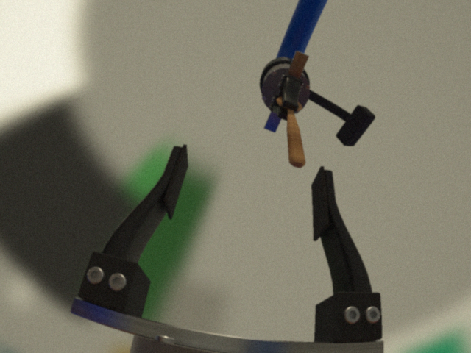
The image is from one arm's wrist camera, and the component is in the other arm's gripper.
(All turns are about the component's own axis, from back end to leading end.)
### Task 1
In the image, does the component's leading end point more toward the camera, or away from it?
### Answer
Toward
